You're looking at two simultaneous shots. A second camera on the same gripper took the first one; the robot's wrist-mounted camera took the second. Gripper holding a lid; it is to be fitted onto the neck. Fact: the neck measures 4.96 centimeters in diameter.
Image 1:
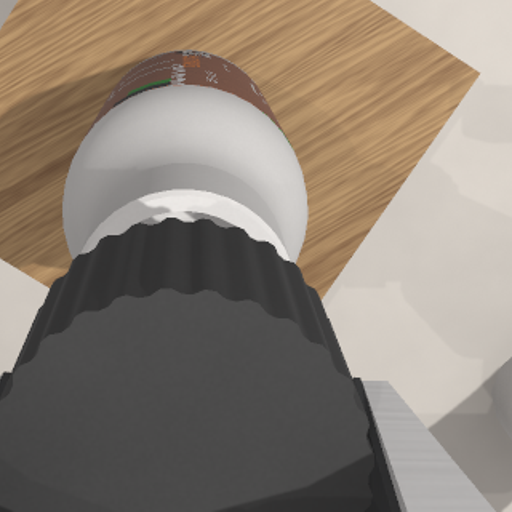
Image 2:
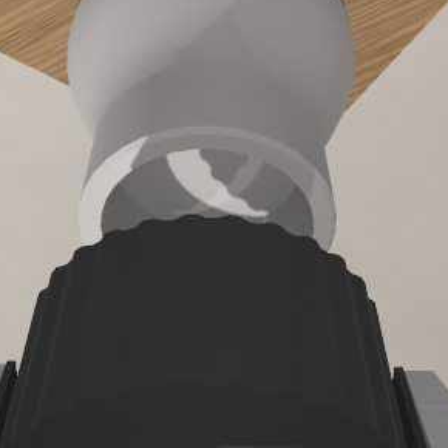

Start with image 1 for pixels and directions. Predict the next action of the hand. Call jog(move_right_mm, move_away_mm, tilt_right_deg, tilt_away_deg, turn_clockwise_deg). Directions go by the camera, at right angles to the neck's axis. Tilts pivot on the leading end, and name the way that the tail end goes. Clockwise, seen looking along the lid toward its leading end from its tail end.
jog(0.1, 0.0, 0, 0, 0)
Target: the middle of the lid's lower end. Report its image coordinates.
[182, 365]
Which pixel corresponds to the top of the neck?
[183, 301]
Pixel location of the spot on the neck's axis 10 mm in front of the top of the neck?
[183, 327]
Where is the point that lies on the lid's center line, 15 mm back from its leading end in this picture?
[181, 423]
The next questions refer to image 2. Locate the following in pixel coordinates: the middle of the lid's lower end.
[205, 337]
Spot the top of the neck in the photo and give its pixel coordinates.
[207, 229]
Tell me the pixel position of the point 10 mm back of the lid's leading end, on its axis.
[204, 397]
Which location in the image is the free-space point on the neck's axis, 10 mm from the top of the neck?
[206, 273]
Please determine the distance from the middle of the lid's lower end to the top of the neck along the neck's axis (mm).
22
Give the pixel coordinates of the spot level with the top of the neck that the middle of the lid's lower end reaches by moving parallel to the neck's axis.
[207, 229]
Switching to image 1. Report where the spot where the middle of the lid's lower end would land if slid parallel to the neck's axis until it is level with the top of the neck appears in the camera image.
[183, 301]
